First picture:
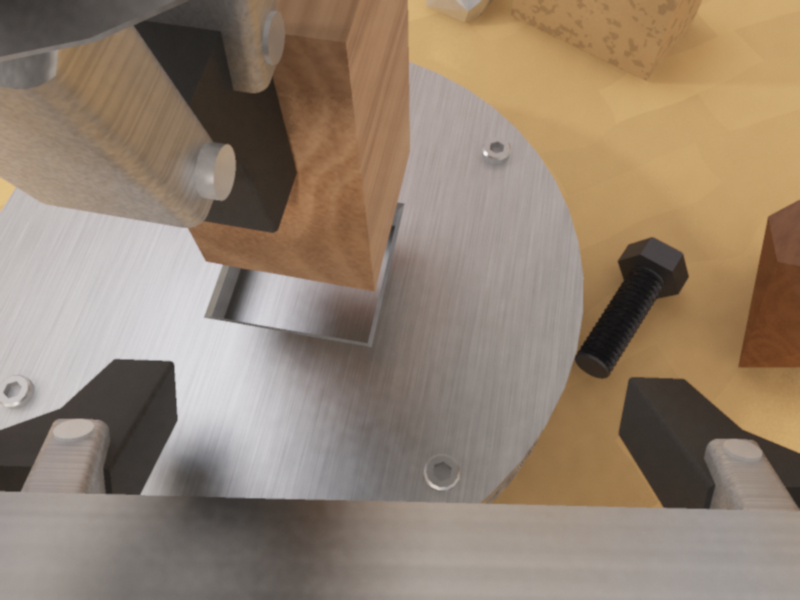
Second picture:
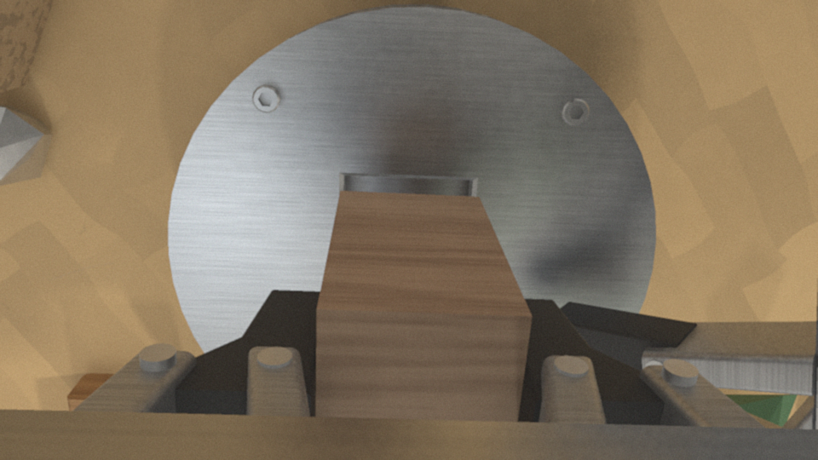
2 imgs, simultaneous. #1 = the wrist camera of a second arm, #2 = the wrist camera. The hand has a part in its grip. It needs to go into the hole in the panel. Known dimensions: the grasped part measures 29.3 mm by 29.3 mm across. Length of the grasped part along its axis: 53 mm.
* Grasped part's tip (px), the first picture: [311, 204]
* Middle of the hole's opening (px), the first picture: [308, 258]
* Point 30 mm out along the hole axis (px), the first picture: [283, 163]
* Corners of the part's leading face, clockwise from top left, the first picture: [256, 127], [410, 151], [374, 291], [205, 261]
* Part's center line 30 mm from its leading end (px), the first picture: [282, 81]
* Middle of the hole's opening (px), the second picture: [405, 239]
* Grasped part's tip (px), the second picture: [406, 257]
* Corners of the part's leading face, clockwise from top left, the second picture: [340, 190], [479, 196], [467, 319], [337, 315]
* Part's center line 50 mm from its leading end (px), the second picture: [417, 390]
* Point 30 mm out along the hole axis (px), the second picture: [408, 293]
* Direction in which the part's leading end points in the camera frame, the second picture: [-0.04, -0.35, 0.93]
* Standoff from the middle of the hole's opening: 19.0 mm
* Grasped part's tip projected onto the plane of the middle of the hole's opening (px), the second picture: [405, 227]
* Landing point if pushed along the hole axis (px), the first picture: [324, 259]
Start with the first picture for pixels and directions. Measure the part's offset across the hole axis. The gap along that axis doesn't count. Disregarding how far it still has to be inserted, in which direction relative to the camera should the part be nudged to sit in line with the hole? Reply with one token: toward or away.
away
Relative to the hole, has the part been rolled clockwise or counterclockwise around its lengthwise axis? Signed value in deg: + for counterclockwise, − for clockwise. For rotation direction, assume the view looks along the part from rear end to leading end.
-1
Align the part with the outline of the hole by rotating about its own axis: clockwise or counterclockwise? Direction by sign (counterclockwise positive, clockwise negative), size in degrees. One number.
1
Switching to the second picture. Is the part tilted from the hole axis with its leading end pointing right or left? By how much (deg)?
Left, 1 deg
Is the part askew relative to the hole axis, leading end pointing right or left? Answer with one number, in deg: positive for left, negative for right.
1
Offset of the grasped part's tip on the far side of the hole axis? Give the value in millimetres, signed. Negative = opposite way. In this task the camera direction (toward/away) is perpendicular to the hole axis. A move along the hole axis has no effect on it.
-3.2
